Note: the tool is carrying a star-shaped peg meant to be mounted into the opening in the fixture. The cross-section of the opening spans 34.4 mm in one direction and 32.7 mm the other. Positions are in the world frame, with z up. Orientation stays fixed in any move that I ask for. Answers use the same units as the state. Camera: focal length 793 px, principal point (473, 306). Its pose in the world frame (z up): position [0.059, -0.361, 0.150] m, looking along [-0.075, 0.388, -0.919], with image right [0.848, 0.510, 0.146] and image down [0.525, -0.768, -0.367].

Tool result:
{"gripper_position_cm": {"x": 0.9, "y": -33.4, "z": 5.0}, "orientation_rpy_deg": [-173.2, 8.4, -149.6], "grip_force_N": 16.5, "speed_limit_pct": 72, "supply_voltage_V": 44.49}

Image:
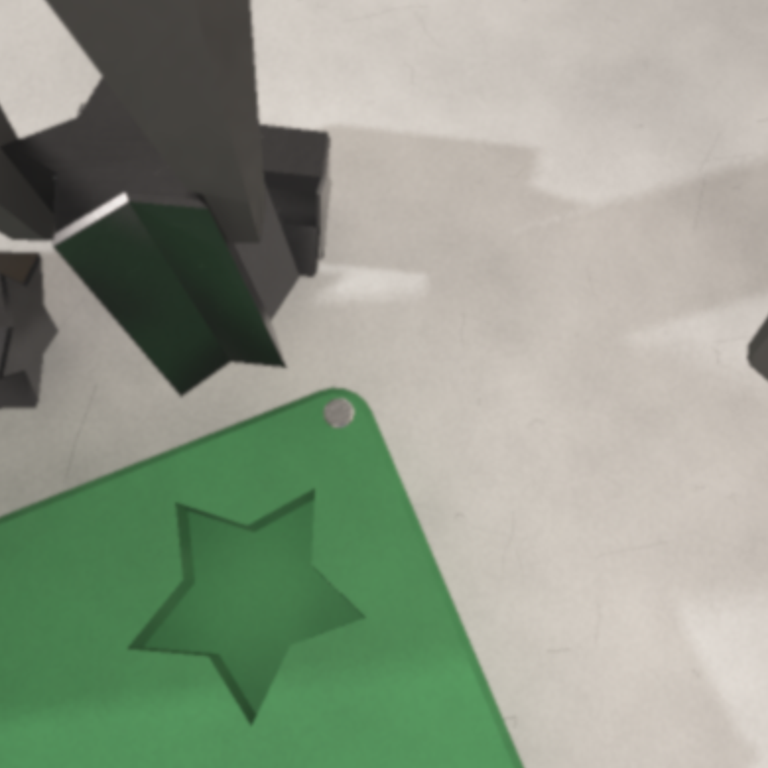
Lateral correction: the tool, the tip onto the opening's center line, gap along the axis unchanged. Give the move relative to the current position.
{"x": 2.9, "y": -3.2, "z": 0.0}

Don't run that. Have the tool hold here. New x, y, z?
{"x": 0.9, "y": -33.4, "z": 5.0}

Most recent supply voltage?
44.49 V
